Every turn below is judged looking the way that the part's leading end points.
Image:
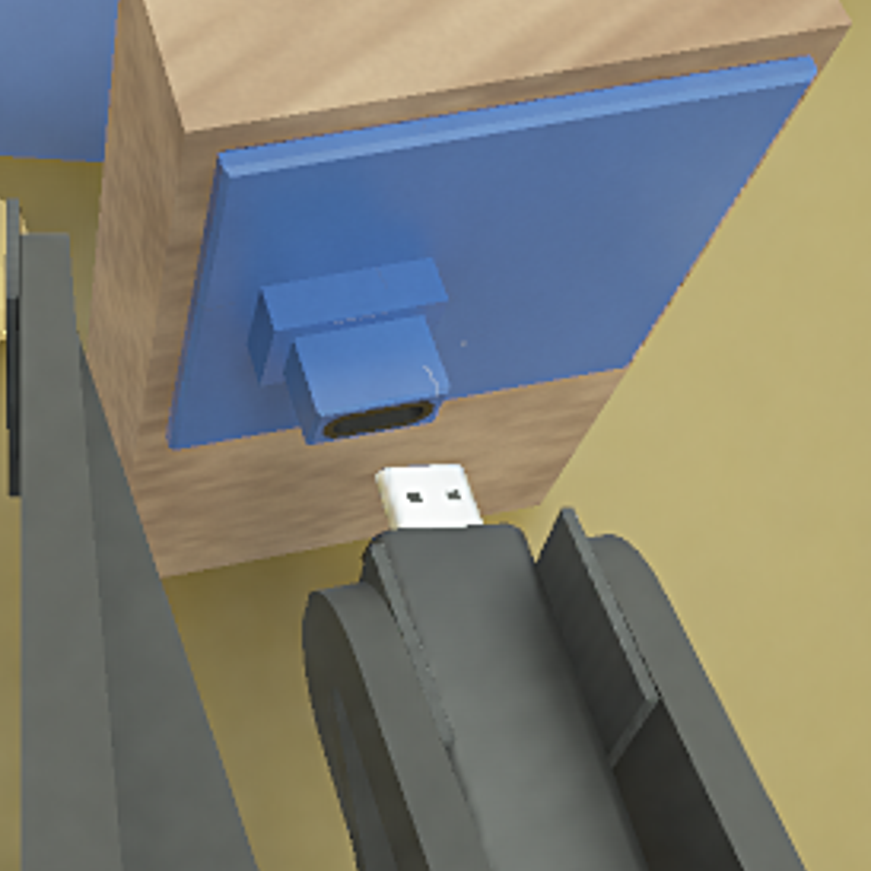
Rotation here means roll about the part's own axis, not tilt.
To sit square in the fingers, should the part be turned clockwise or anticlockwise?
anticlockwise
